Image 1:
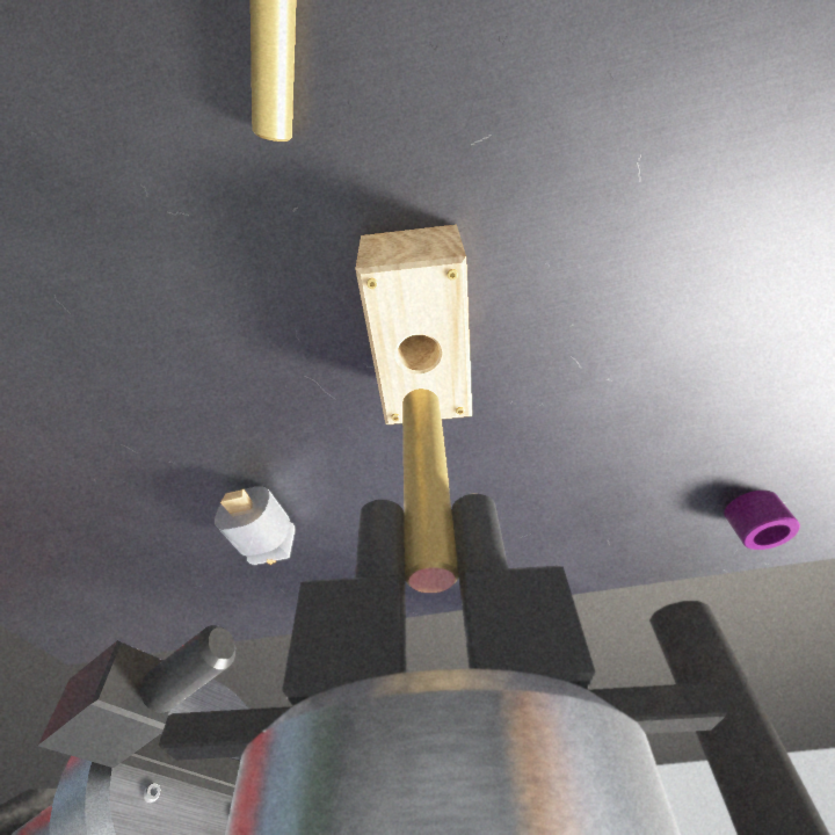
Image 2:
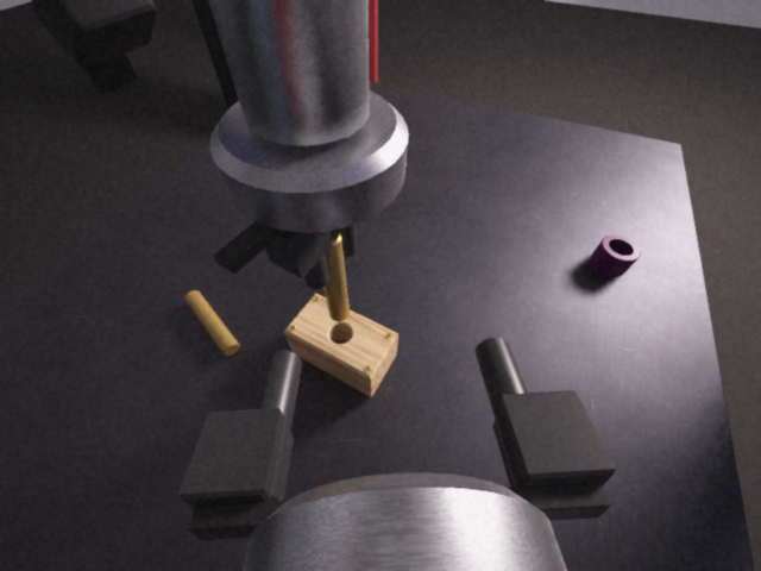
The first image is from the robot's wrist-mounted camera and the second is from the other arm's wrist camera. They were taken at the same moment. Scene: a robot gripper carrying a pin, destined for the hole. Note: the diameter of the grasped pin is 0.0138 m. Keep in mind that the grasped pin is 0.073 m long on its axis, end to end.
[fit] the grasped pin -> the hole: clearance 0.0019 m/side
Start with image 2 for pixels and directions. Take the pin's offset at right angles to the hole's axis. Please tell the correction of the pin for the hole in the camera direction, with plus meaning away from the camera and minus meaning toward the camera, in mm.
+2 mm

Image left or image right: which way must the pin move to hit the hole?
Image left
